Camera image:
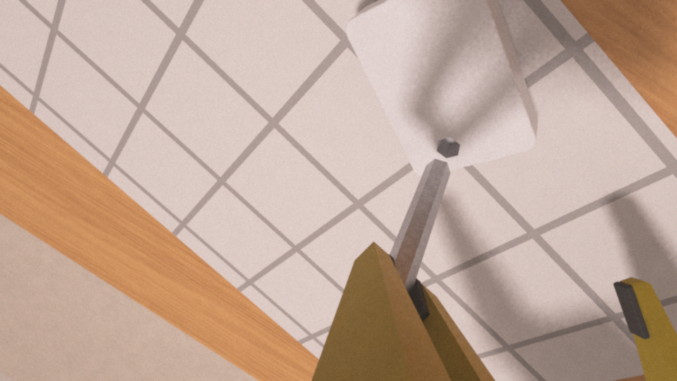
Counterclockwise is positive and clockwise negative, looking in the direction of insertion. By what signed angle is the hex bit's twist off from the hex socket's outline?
+23°

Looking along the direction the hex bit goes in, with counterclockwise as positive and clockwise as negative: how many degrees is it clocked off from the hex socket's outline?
23°

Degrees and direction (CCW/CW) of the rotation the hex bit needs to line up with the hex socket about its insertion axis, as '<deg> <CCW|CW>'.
23 CW
